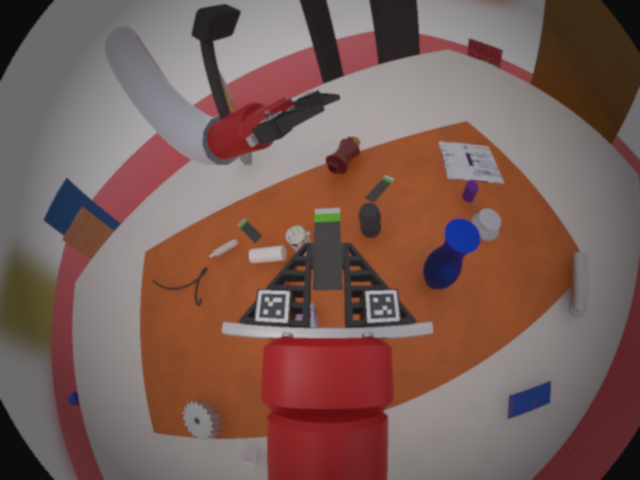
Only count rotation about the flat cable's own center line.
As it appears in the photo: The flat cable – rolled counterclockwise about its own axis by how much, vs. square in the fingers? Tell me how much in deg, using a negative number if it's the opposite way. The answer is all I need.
4
